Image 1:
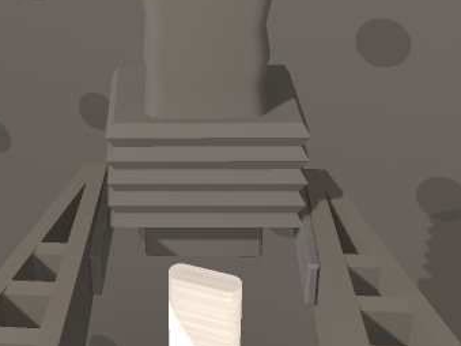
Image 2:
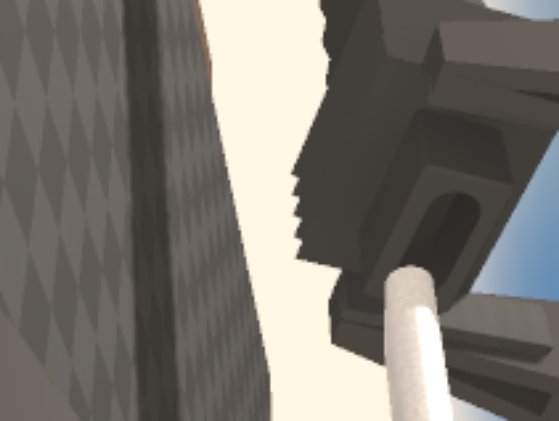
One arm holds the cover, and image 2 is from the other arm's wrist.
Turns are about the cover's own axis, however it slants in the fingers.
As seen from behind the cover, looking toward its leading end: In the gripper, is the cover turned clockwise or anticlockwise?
anticlockwise
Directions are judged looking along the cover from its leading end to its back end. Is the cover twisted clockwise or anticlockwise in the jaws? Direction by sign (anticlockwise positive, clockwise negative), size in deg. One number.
-3.2
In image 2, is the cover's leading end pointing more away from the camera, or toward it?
toward
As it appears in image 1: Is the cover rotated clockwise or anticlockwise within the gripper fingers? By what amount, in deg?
3.2° anticlockwise
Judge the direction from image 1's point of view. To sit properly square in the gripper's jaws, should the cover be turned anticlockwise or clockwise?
clockwise
